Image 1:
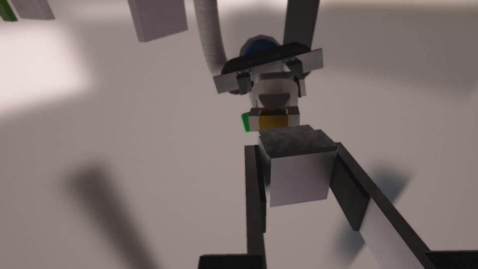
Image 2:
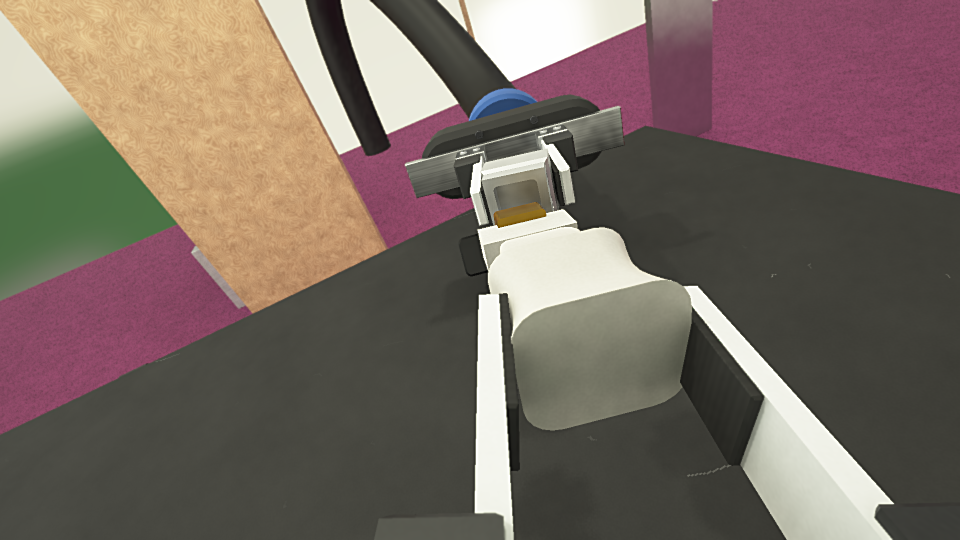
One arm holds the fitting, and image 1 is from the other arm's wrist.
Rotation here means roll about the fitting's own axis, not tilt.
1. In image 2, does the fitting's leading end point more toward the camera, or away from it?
away
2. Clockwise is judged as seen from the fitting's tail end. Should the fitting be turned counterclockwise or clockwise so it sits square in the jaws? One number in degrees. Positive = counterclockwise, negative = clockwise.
-8
